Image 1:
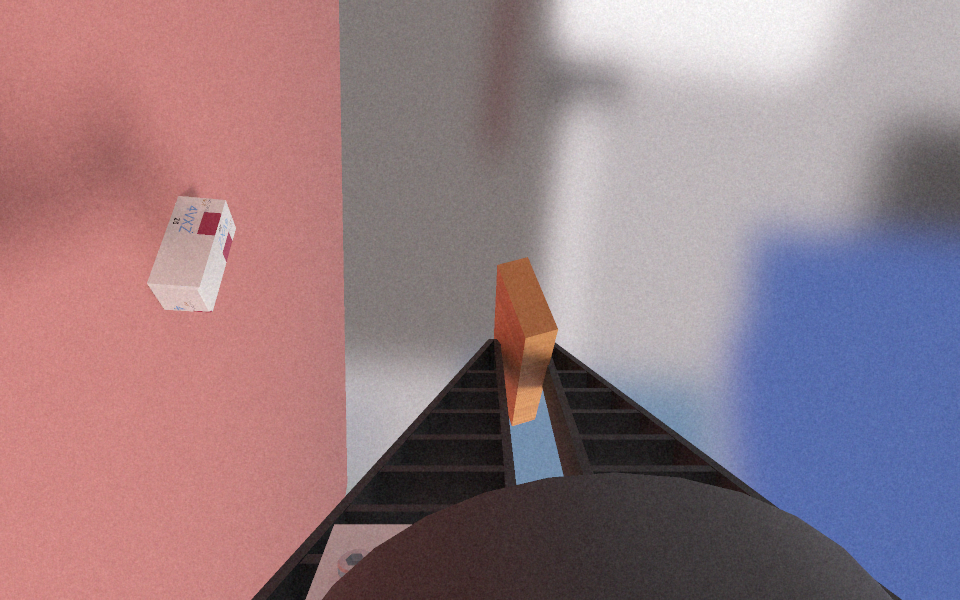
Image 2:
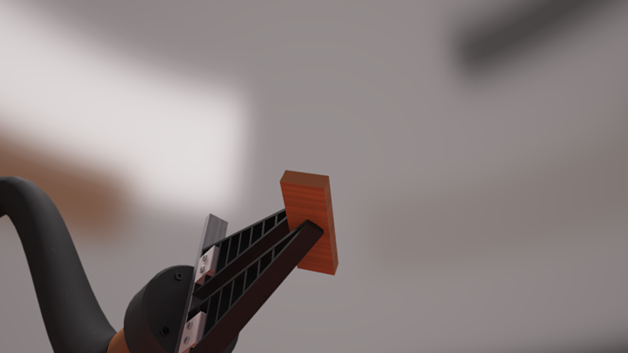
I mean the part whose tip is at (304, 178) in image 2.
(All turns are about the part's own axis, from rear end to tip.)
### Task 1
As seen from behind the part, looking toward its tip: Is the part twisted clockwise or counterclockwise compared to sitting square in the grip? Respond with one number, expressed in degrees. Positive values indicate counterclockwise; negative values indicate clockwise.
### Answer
17
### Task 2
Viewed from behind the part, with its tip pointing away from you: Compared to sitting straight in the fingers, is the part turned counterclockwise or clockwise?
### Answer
counterclockwise
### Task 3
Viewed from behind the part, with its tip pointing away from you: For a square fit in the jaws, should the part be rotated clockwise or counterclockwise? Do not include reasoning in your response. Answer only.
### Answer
clockwise
